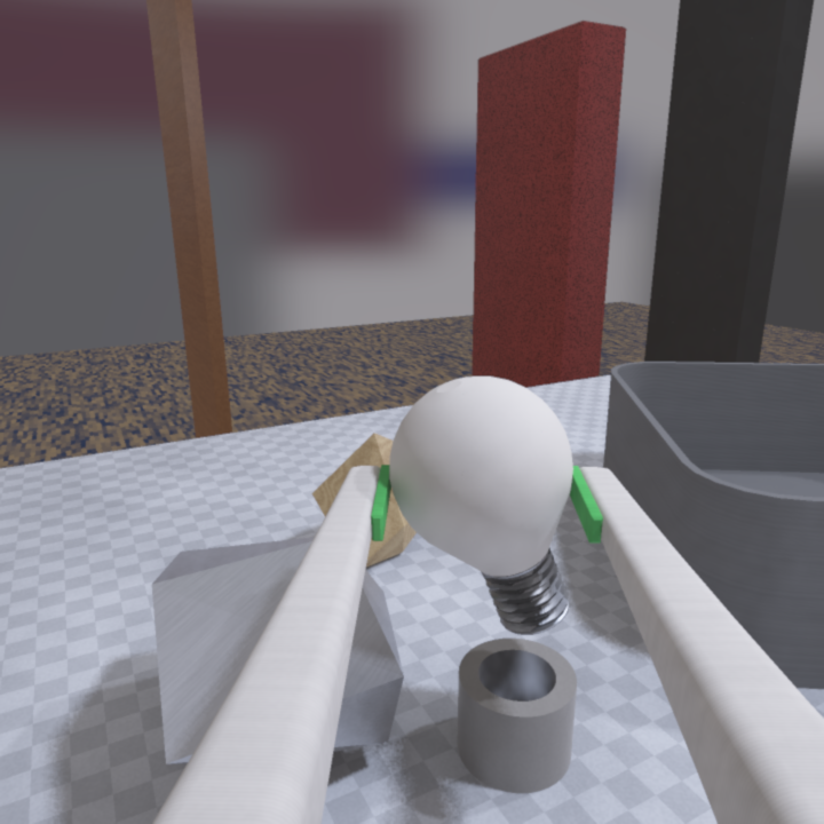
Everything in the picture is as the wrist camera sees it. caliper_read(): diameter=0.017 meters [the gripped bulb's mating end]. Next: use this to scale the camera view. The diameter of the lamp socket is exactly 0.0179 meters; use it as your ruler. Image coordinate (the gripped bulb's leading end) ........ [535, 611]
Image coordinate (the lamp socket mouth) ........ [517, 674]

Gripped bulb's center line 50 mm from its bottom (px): [463, 423]
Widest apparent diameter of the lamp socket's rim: 78 px
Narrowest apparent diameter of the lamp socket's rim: 51 px
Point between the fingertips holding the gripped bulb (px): [478, 475]
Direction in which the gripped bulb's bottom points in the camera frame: [0.36, 0.88, 0.32]
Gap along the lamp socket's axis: 13.5 mm
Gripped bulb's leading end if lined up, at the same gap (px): [519, 623]
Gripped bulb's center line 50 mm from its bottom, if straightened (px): [546, 405]
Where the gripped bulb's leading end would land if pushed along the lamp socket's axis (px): [532, 660]

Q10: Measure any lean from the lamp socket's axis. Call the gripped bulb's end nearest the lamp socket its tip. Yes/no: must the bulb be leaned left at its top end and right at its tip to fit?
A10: no

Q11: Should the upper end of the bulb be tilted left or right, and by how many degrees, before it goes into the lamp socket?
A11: Right, 20 degrees

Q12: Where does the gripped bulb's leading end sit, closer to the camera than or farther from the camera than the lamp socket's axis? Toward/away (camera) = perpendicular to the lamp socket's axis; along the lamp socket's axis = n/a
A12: Farther

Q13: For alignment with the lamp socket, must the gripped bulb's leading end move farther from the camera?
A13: No

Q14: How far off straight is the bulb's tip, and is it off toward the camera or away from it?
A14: 6°, away from the camera

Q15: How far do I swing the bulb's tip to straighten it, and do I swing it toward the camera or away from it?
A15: 6°, toward the camera
